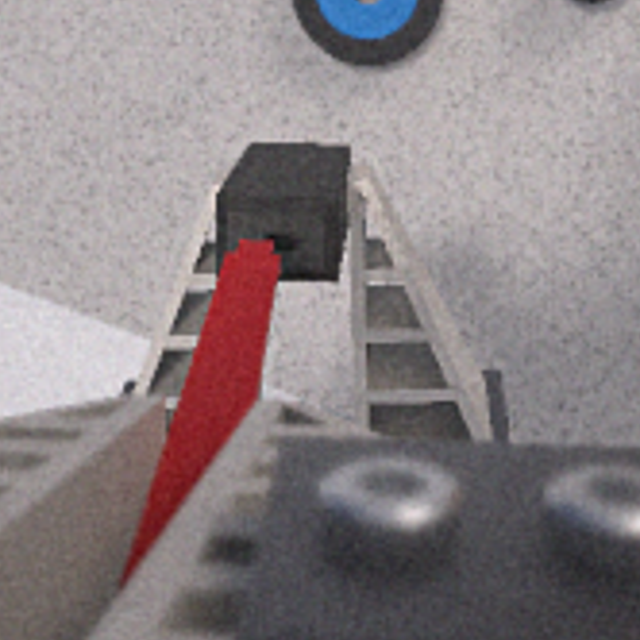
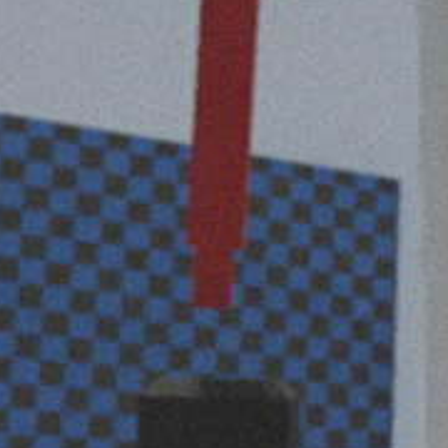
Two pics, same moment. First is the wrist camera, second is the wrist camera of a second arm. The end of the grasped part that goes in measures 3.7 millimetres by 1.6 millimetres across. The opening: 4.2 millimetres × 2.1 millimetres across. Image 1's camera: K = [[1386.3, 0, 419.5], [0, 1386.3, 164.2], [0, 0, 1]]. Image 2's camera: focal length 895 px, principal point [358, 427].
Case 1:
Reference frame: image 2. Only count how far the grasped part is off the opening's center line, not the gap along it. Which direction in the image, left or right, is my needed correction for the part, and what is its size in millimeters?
Right, 2 mm
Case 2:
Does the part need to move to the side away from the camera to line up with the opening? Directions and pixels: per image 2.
No
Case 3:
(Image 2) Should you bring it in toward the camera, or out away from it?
In toward the camera
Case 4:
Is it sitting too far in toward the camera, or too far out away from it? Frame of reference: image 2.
Too far out away from it
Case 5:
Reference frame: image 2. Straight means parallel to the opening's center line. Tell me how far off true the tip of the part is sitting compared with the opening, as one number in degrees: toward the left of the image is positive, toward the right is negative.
2.4°
